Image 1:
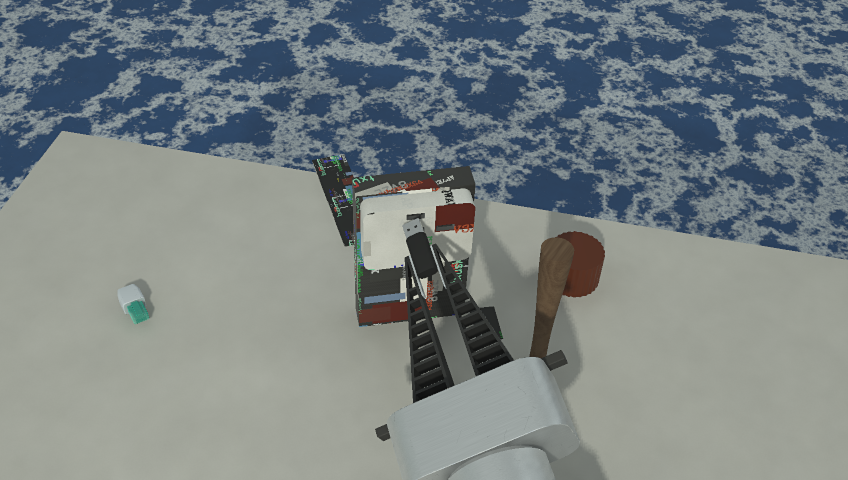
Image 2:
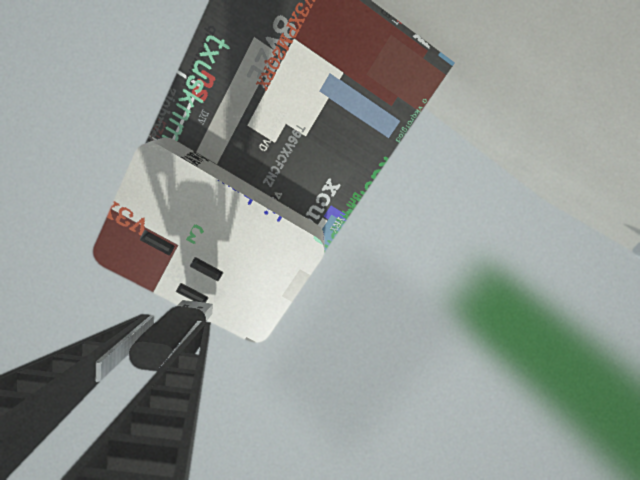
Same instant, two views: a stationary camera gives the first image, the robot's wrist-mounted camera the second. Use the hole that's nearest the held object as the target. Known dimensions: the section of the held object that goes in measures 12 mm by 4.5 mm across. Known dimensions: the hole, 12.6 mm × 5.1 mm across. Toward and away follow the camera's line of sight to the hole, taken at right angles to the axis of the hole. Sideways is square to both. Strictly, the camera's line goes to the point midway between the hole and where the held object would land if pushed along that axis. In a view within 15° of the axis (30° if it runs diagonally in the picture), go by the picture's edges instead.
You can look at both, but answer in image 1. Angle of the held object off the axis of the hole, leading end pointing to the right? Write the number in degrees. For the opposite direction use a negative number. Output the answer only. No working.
-3.5
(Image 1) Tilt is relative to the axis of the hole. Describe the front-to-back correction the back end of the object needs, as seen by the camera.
Leaning toward the camera
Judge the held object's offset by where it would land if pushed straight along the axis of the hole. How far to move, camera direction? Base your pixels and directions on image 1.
0.9 mm away from the camera.
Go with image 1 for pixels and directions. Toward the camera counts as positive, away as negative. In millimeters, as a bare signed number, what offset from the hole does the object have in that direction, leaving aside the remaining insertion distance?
0.9
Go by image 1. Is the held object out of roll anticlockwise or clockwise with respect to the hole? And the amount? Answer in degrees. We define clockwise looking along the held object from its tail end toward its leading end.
anticlockwise, 24.6°
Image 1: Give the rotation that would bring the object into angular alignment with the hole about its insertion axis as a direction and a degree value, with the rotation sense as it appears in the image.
clockwise 24.6 deg
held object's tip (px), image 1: [411, 223]
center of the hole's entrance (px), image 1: [415, 216]
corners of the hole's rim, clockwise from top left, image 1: [406, 214], [425, 212], [424, 218], [406, 220]
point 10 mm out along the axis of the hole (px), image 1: [418, 226]
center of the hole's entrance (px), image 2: [192, 294]
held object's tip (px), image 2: [197, 307]
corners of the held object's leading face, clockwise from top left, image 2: [182, 299], [213, 303], [212, 314], [181, 310]
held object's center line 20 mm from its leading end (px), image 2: [178, 327]
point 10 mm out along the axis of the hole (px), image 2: [183, 307]
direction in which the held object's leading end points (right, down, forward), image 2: [0.00, -0.18, 0.98]
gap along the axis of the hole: 5.7 mm
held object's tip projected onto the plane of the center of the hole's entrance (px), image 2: [201, 299]
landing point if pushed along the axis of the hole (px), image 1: [409, 217]
